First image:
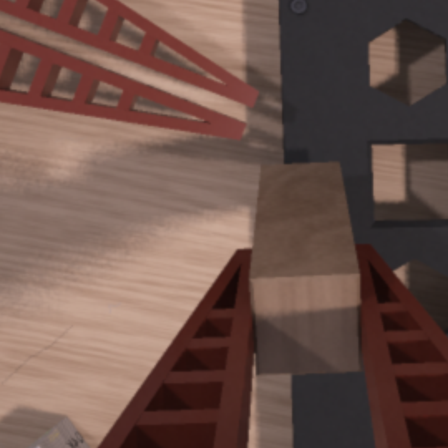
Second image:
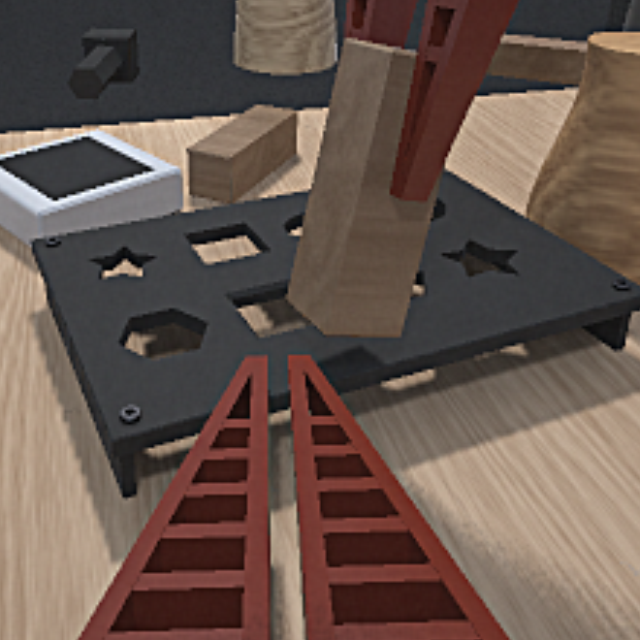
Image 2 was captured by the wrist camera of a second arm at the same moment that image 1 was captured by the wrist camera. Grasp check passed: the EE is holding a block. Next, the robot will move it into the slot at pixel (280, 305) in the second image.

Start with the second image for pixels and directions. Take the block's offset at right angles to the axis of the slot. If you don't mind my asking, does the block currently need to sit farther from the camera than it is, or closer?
farther
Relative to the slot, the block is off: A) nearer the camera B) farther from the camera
A
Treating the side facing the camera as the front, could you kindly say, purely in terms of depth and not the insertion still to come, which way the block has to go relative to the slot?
Toward the back
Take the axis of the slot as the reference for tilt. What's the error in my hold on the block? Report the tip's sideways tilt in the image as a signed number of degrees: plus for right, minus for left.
-11°
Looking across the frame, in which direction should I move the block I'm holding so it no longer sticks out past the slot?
To the left.
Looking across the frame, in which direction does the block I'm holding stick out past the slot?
To the right.
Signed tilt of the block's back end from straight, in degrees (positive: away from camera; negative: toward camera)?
+12°
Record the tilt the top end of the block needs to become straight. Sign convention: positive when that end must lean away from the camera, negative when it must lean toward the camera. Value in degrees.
-12°
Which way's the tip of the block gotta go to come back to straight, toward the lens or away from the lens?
Away
